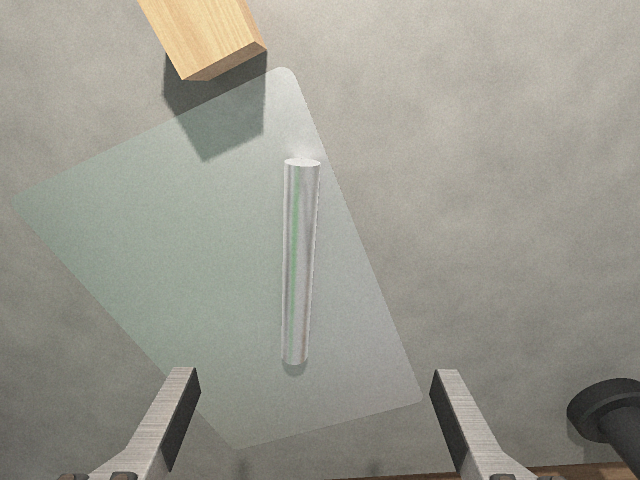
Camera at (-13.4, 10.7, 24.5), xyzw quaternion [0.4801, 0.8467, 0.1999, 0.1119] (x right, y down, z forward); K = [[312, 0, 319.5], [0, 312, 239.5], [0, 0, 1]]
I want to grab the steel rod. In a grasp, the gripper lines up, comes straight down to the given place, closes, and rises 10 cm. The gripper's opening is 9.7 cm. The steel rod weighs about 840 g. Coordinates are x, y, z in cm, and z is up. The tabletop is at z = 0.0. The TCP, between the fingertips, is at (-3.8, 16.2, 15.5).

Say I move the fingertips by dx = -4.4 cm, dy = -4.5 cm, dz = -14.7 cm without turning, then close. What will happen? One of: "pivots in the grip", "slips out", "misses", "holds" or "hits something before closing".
pivots in the grip

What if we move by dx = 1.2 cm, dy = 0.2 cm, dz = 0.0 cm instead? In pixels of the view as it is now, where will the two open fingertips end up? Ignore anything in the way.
(193, 397) and (417, 399)

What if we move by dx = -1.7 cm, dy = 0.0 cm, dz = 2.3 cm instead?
(193, 409) and (488, 411)

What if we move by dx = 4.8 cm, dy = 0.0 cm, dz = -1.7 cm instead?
(177, 406) and (362, 407)

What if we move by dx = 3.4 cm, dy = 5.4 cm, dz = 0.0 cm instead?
(277, 459) and (472, 460)

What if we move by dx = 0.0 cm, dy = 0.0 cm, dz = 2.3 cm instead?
(176, 435) and (452, 436)

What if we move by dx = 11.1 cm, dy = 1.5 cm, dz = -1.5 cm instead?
(163, 478) and (324, 479)

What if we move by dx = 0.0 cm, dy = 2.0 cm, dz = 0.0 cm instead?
(241, 396) and (466, 397)

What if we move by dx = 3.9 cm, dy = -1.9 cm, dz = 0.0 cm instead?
(126, 416) and (342, 418)
